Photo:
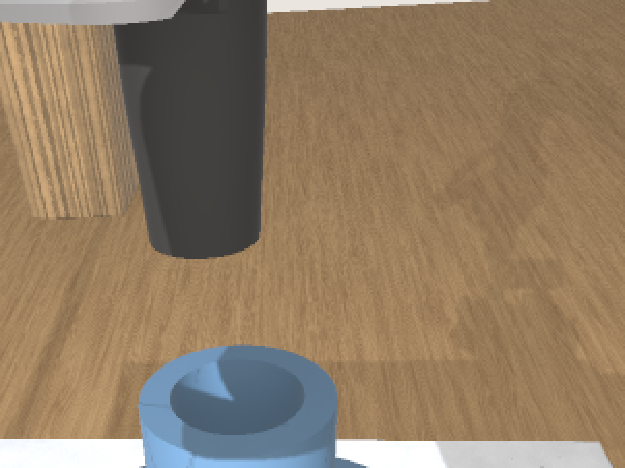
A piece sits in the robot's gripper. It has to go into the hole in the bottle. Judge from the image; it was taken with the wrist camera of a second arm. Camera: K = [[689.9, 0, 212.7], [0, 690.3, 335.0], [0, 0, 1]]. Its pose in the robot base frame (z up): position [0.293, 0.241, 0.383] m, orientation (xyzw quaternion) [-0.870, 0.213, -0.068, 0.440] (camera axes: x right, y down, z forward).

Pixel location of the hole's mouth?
(236, 394)

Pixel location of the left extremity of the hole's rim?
(169, 398)

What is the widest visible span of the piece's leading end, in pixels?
110

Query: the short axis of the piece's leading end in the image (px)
42

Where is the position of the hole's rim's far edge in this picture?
(234, 359)

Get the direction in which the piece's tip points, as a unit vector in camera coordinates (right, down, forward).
[0.06, 0.86, 0.50]

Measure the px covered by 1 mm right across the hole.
9.6

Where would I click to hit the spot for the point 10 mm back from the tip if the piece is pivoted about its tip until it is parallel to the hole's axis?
(198, 137)

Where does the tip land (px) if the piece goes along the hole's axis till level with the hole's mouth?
(213, 359)

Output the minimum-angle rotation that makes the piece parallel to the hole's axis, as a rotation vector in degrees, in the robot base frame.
[-1, 1, 0]

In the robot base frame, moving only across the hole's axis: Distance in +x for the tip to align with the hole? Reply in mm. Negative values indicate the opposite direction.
-0.8

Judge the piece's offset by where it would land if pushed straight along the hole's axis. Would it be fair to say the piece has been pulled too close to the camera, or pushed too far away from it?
pushed

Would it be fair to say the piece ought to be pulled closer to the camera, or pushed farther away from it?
pulled

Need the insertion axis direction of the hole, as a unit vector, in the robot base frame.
[-0.07, -0.13, -0.99]

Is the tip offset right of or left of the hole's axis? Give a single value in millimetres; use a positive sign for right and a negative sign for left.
-2.4

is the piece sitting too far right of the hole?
no

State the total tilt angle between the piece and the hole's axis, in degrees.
2
